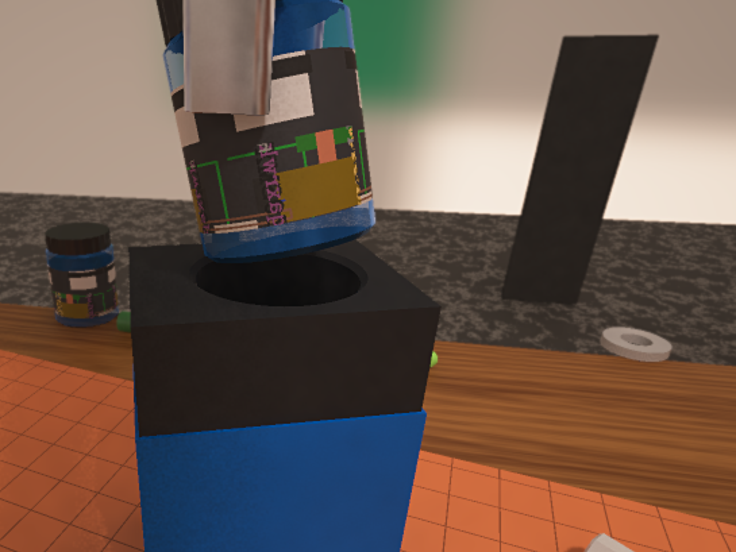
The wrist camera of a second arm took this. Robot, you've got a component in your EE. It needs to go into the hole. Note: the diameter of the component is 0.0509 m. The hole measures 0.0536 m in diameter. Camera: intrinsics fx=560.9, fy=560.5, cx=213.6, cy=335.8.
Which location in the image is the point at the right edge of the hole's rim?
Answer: (360, 274)
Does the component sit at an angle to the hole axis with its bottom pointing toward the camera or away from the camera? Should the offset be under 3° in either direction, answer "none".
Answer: Toward
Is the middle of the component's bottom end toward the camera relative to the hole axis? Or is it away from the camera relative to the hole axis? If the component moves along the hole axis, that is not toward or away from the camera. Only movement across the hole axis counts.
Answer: Toward
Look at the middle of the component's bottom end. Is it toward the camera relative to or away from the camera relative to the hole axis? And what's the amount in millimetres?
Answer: Toward, 10 mm
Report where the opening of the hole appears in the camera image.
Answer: (277, 271)
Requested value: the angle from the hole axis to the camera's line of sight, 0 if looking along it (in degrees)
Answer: 70.2°
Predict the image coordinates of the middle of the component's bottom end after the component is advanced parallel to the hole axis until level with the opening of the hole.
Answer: (286, 283)
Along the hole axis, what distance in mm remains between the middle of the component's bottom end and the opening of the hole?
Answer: 13 mm
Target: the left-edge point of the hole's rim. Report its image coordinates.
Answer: (196, 268)
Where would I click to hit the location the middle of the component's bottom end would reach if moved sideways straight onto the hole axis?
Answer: (279, 233)
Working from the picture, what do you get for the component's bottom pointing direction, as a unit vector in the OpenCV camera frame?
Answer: [0.20, 0.94, 0.28]
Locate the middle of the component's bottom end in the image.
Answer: (288, 243)
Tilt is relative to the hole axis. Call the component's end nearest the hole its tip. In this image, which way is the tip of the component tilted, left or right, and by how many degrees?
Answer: Right, 12.4 degrees
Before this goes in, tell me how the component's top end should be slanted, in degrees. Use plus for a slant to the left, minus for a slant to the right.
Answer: -12.4°
